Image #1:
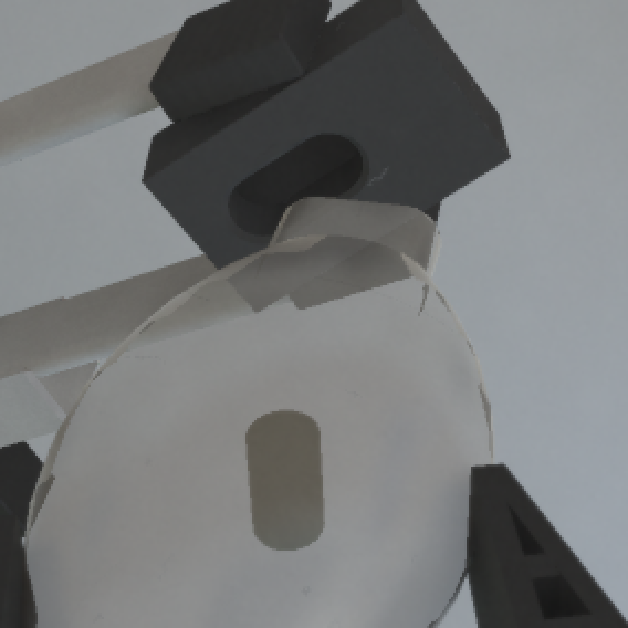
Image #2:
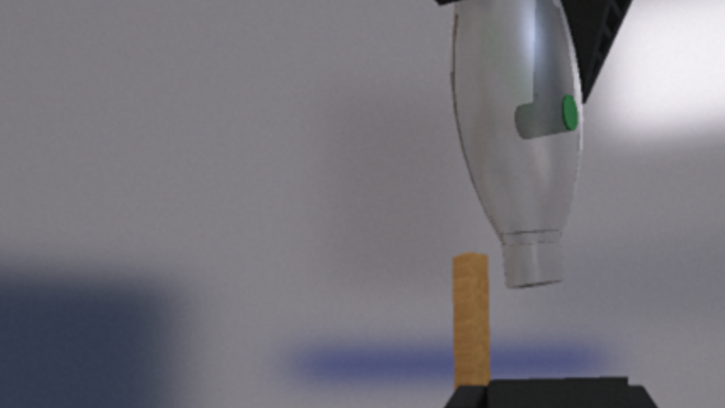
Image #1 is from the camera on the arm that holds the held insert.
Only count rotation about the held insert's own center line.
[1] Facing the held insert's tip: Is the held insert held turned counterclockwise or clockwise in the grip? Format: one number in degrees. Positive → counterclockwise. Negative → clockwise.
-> -0.5

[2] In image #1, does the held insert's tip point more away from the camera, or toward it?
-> away
